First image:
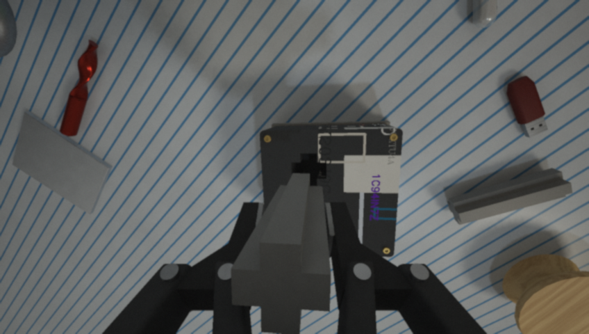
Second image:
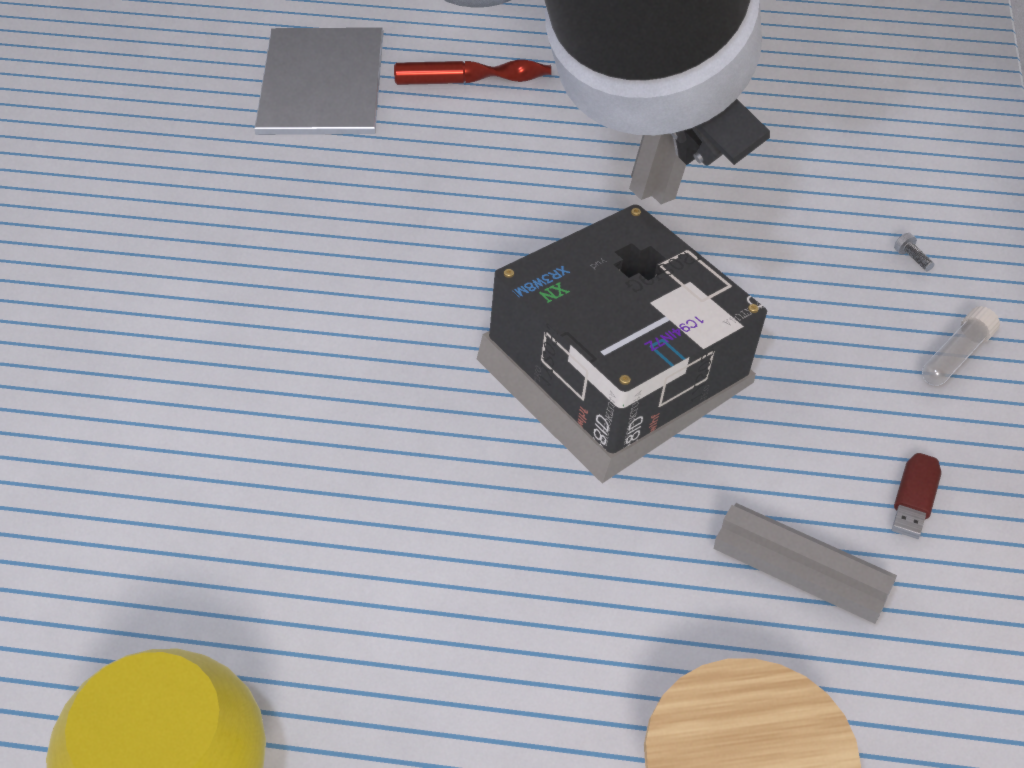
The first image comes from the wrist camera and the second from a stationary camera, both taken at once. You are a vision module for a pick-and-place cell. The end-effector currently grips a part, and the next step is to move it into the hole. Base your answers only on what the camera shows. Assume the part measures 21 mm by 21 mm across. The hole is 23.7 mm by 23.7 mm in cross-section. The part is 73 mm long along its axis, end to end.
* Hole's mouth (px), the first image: (308, 170)
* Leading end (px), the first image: (301, 193)
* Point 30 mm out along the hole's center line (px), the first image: (304, 183)
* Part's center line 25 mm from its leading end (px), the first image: (297, 211)
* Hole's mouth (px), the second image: (639, 261)
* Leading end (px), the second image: (652, 187)
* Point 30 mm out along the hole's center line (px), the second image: (649, 212)
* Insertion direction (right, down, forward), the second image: [-0.07, 0.68, 0.73]
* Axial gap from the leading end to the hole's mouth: 44 mm
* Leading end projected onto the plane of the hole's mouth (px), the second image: (638, 262)
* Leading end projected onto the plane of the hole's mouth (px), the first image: (308, 171)
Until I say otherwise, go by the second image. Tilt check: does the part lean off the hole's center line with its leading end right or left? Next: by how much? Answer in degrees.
5 degrees left
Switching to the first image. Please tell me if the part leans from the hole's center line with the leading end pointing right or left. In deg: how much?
2 degrees left
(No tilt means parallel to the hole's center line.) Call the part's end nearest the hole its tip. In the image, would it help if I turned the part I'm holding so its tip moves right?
Yes
